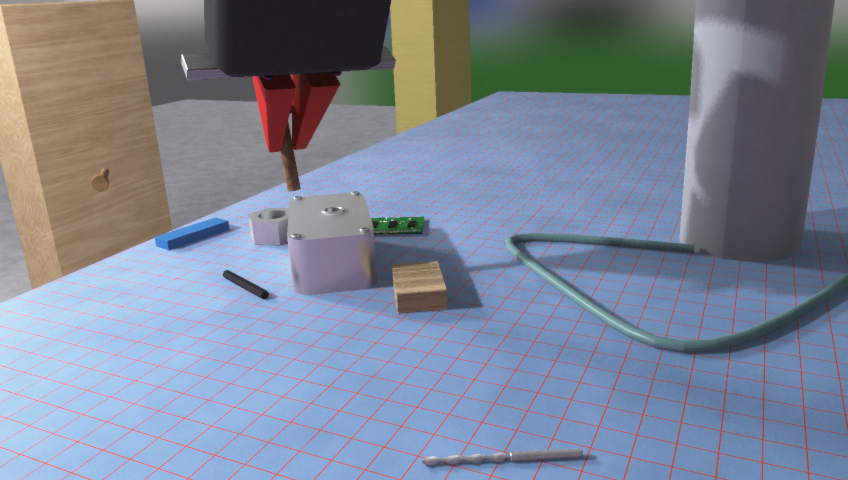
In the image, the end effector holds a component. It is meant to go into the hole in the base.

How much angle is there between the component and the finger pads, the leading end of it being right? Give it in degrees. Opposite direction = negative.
+5
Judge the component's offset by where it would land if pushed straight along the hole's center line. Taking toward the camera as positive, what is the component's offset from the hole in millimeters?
36.6 mm
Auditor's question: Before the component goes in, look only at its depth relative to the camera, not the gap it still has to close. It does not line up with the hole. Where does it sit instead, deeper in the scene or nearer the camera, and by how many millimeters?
Nearer the camera, 36.6 mm
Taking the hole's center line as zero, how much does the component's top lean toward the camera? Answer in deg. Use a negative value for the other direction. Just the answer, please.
-4
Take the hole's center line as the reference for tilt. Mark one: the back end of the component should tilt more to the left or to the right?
right
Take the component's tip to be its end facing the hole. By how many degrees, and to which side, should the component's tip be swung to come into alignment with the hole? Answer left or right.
5 degrees, left
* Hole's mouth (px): [333, 209]
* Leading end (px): [294, 189]
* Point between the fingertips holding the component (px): [286, 148]
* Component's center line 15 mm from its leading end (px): [289, 163]
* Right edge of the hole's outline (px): [340, 208]
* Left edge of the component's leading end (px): [287, 190]
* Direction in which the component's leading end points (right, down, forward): [0.13, 0.95, 0.27]
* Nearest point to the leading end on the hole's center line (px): [330, 171]
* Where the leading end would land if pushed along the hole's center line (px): [298, 231]
